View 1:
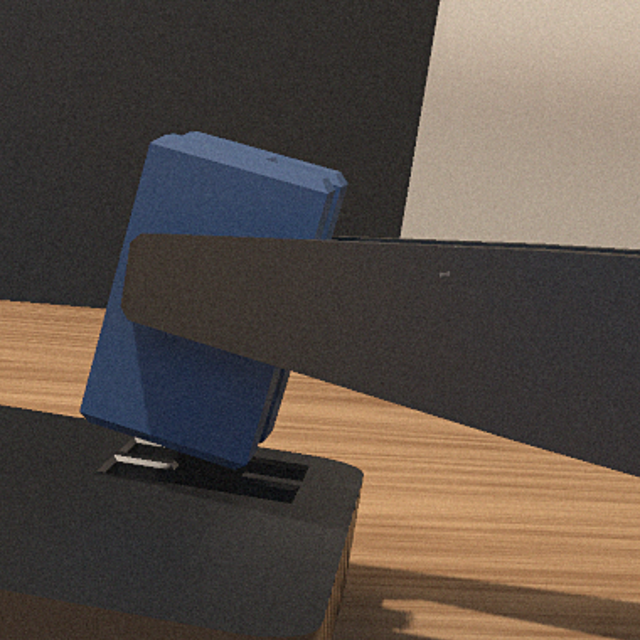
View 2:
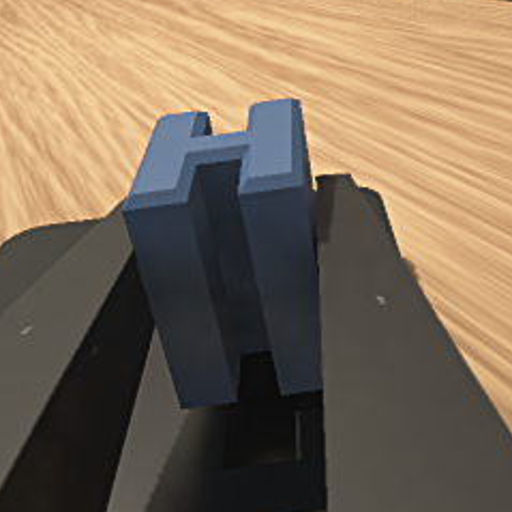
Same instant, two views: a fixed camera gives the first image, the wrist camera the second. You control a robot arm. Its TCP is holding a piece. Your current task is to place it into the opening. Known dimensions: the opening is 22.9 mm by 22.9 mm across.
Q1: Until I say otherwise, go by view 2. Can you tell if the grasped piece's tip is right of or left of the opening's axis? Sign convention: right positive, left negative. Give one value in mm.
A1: -5.5
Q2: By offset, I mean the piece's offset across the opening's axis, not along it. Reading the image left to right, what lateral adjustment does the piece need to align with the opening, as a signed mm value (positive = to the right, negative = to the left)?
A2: +5.5 mm
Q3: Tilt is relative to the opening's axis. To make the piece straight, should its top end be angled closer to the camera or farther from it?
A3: It should be angled farther from the camera.
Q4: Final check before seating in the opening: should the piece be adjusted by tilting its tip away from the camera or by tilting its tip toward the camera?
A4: It should be adjusted by tilting its tip 8° toward the camera.
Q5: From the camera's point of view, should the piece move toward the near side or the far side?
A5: Toward the near side.
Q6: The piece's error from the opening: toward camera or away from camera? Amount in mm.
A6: Away from camera, 4.2 mm.
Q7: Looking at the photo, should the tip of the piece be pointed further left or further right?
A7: It should be pointed further left.
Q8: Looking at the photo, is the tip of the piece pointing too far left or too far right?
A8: It's pointing too far right.
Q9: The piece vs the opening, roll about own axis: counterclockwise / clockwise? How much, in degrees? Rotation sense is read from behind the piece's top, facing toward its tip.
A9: 2 deg clockwise
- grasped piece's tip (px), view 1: (177, 430)
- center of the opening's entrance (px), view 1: (207, 468)
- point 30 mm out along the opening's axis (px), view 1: (241, 232)
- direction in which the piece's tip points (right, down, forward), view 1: [-0.24, 0.92, 0.31]
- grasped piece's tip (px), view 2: (263, 340)
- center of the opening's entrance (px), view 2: (306, 384)
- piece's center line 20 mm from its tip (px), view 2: (239, 232)
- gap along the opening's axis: 5.3 mm
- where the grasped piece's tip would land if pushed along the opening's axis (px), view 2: (267, 370)
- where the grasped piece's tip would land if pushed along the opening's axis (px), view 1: (171, 472)
